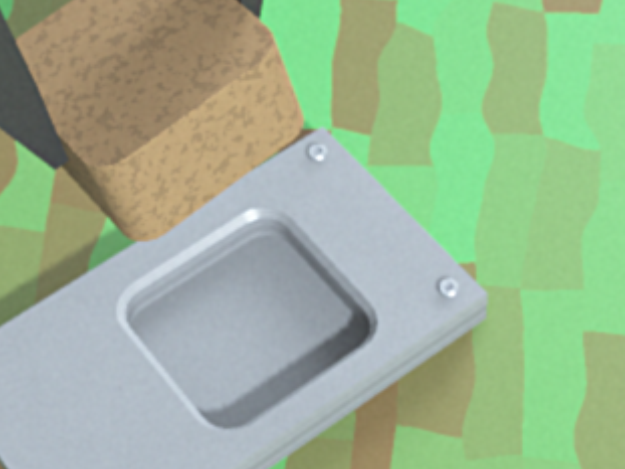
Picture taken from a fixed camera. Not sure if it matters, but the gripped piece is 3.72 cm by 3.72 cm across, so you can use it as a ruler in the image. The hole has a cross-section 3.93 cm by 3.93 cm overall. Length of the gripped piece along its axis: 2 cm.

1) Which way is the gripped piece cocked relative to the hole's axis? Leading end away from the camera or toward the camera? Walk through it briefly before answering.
If it were straight, the gripped piece would be seen about 40° from end-on
It's seen about 44° from end-on
Its upper end leans 44 - 40 = 4° away from the camera, so its leading end points toward the camera
Final answer: toward
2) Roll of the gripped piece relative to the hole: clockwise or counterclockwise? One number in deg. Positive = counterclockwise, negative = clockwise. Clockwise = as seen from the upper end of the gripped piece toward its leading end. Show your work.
Across its leading end, its midline runs from (83, 191) to (255, 68)
Matched to the hole, that would run from (83, 190) to (255, 68)
So it's rolled about 0°
Final answer: 0
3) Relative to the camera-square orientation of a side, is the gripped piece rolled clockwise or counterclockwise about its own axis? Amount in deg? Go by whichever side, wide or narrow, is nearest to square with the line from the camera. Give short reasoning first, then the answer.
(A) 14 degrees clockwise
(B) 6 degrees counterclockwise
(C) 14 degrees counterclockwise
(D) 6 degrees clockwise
Across its leading end, its midline runs from (83, 191) to (255, 68)
Square to the camera, that would run from (73, 174) to (267, 83)
So it's rolled about 14° counterclockwise
Final answer: C
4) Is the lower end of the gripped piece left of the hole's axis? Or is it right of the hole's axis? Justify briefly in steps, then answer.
Leading end at (170, 128), hole at (246, 314)
Gap along the axis ≈ 57.4 mm
Pushed straight in, it lands at (212, 307)
Its miss has a component of 31.2 px left
Scale that way ≈ 4.98 px/mm
Offset = 31.2 / 4.98 = 6.3 mm
Final answer: left
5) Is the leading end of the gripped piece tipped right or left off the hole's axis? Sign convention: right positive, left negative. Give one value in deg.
9
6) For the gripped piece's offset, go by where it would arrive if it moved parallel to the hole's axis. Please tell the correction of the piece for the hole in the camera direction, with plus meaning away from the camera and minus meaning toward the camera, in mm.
-3.5 mm
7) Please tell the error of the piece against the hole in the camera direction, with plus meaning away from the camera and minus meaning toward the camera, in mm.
+3.5 mm
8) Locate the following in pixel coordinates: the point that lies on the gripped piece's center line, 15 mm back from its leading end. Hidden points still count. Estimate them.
(143, 72)
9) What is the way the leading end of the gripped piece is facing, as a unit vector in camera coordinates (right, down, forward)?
[0.21, 0.58, 0.79]
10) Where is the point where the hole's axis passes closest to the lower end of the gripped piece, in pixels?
(209, 136)
